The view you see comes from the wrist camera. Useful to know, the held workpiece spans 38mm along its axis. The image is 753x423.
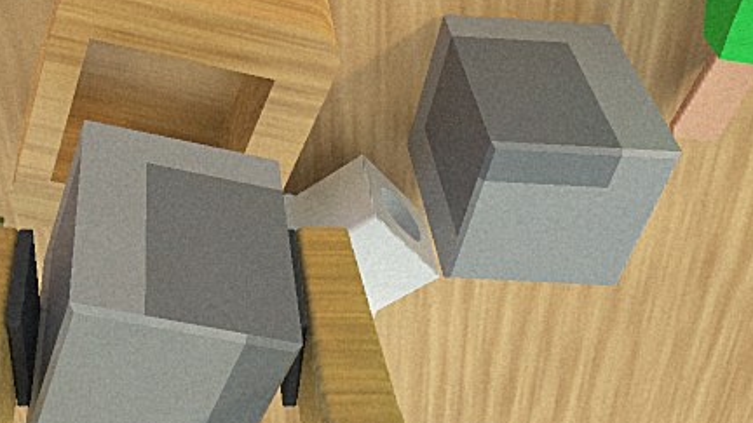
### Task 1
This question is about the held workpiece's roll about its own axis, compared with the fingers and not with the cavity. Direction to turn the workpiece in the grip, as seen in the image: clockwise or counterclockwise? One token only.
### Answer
counterclockwise
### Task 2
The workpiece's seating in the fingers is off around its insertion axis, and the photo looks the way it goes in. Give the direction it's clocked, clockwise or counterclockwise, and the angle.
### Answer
clockwise, 15°
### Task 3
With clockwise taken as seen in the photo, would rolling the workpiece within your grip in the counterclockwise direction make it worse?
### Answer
No
